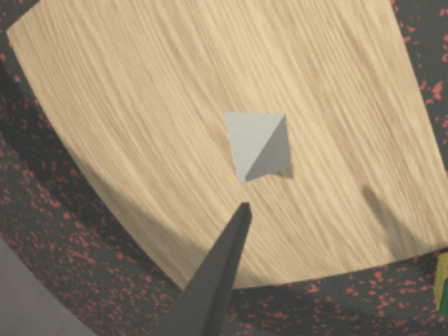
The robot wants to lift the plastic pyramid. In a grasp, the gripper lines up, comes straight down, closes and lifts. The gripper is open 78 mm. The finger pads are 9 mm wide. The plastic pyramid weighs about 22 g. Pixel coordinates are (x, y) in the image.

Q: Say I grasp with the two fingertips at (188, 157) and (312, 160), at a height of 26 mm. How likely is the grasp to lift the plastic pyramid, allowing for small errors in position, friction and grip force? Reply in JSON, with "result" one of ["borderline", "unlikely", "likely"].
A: {"result": "likely"}
